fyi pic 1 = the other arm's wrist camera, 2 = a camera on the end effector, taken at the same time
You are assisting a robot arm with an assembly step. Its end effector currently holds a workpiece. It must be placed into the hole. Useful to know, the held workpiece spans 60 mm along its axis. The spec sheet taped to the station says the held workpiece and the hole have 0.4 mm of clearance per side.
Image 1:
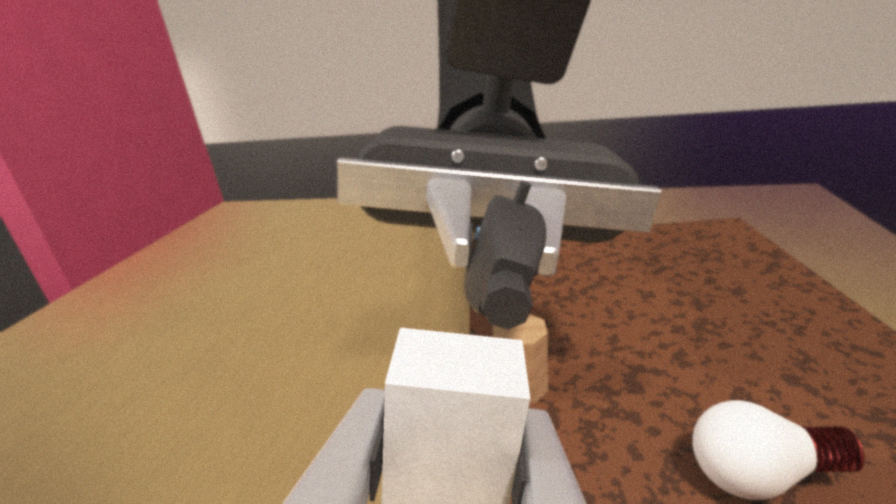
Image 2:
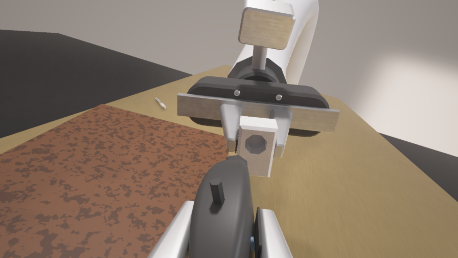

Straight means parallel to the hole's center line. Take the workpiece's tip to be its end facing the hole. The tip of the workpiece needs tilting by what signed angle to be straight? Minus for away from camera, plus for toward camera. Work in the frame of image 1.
-2°

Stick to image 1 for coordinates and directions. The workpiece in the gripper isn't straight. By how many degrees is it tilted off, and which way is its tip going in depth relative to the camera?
2°, tip toward the camera

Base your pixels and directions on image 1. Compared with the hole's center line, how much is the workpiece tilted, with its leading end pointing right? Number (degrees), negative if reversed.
-1

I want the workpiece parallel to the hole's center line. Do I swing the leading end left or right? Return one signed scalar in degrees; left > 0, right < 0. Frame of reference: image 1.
-1
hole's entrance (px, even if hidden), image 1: (458, 376)
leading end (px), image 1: (506, 308)
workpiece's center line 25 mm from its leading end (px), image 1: (504, 264)
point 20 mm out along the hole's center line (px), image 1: (462, 317)
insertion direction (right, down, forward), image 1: [-0.06, 0.41, -0.91]
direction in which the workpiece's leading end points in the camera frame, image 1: [-0.08, 0.38, -0.92]
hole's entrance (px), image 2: (255, 144)
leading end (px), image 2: (235, 165)
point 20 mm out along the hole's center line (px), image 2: (256, 163)
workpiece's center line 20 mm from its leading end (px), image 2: (231, 193)
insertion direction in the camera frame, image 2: [0.08, -0.39, 0.92]
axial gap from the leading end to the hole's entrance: 25 mm
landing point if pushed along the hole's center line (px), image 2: (237, 141)
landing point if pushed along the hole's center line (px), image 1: (513, 378)

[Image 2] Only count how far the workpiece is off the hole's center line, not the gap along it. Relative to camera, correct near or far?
Far

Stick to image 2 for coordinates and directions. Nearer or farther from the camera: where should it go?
farther

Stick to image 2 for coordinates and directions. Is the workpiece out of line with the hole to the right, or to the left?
left

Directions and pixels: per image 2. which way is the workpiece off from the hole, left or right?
left
